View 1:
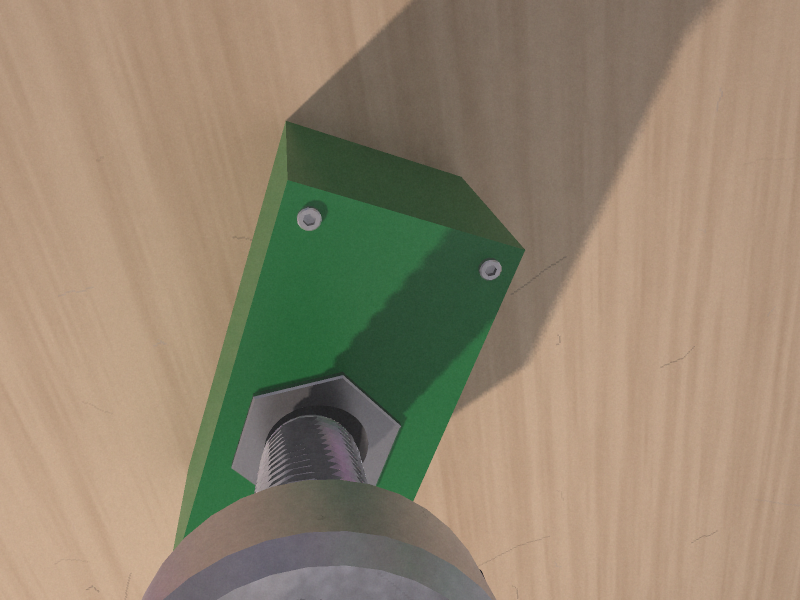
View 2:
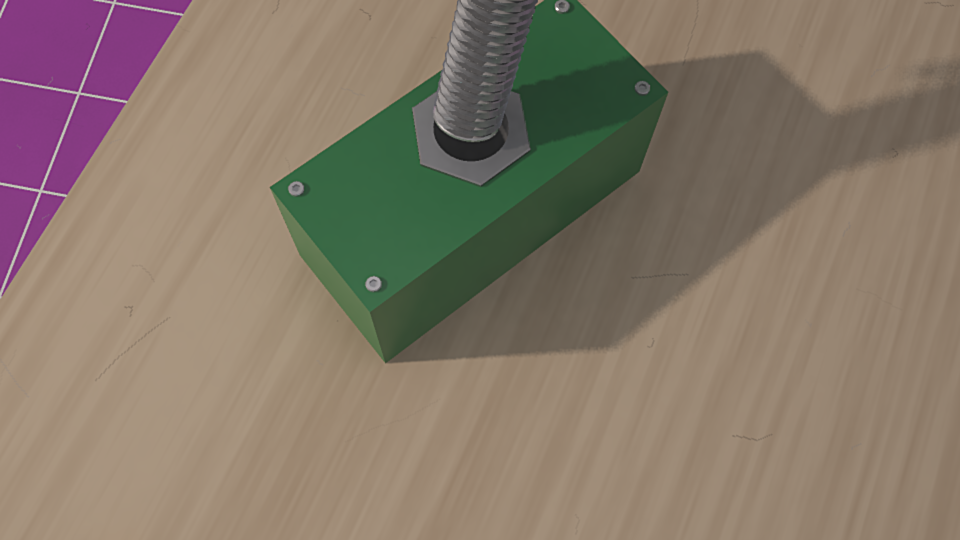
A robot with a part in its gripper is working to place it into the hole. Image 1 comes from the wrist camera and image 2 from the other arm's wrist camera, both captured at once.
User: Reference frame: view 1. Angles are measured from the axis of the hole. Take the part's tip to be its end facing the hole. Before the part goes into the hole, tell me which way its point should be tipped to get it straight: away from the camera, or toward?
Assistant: Toward
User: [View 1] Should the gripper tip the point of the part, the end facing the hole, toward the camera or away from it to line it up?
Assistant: Toward the camera
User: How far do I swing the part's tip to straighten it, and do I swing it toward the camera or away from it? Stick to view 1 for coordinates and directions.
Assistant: 22°, toward the camera
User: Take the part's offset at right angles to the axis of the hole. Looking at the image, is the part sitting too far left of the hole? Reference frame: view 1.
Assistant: Yes
